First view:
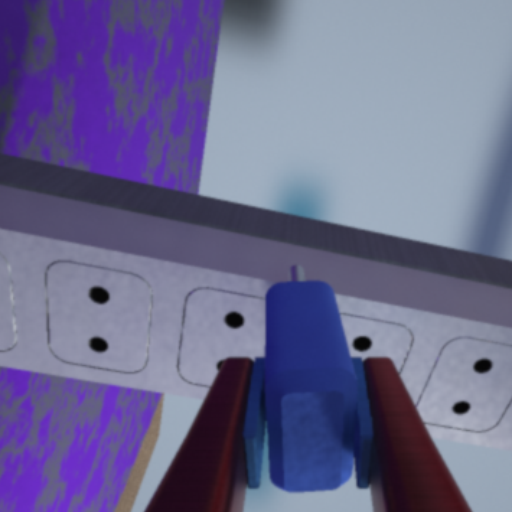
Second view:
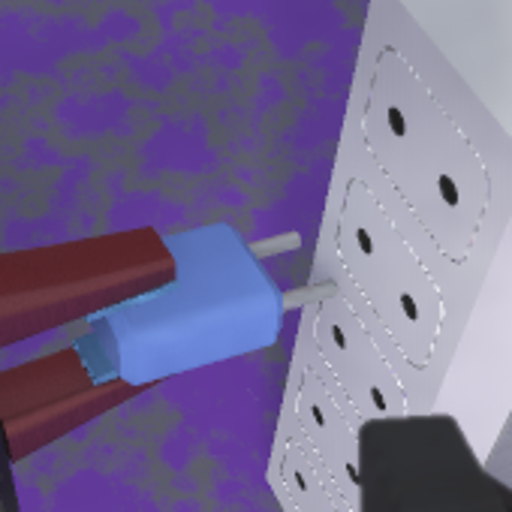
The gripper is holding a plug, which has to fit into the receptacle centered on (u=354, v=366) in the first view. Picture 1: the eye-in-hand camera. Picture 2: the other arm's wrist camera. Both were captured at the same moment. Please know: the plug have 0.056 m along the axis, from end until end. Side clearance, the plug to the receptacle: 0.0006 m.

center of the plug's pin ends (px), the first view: (296, 299)
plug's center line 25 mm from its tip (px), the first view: (302, 349)
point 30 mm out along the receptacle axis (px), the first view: (363, 438)
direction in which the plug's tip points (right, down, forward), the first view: [-0.08, -0.45, 0.89]
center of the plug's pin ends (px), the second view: (316, 262)
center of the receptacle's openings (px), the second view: (386, 273)
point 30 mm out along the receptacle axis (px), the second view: (266, 320)
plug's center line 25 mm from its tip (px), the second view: (223, 288)
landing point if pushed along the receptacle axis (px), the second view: (322, 259)
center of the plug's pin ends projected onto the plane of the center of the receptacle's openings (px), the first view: (296, 296)
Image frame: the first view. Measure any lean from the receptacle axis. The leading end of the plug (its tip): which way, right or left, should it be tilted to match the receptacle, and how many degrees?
Right, 5°
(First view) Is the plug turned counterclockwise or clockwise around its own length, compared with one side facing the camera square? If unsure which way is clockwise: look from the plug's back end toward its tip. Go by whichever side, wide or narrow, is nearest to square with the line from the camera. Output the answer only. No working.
clockwise
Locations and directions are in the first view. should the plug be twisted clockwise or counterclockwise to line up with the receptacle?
clockwise
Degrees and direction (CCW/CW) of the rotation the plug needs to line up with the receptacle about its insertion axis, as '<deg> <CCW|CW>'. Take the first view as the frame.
13 CW
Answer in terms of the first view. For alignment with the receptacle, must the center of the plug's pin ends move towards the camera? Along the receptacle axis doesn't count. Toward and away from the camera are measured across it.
no
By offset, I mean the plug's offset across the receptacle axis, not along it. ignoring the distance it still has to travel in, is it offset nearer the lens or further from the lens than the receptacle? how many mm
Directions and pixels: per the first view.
nearer the lens, 28.0 mm
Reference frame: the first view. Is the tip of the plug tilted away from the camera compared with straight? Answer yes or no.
yes
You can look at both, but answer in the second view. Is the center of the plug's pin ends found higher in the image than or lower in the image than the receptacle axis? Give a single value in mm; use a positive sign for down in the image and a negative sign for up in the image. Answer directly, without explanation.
-8.2
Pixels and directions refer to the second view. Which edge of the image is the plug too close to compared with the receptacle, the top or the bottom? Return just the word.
top
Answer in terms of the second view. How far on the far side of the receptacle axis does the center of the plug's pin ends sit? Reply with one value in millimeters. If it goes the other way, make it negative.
31.7
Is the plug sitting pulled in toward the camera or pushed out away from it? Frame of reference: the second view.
Pushed out away from the camera, 31.7 mm.
